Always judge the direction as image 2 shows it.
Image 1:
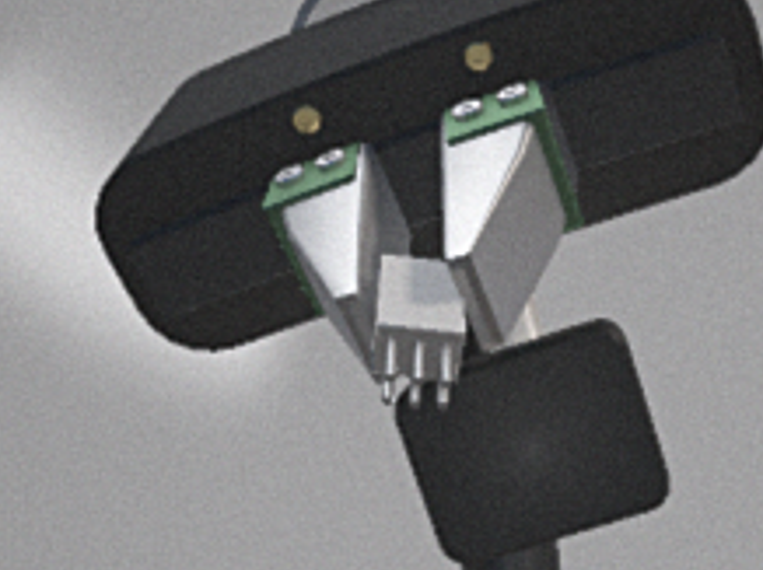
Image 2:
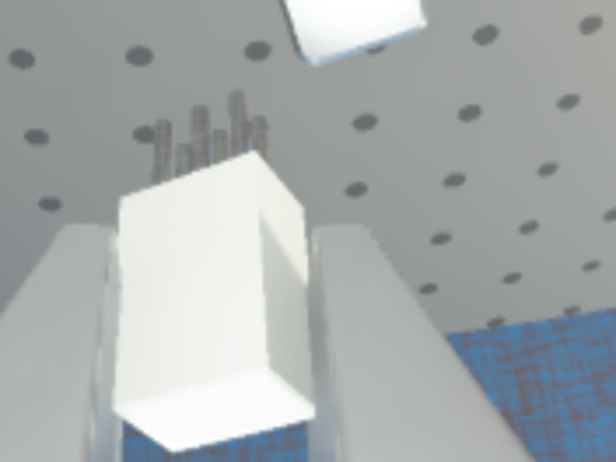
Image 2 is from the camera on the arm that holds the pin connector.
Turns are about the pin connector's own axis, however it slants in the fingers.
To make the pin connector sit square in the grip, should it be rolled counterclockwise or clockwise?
Clockwise
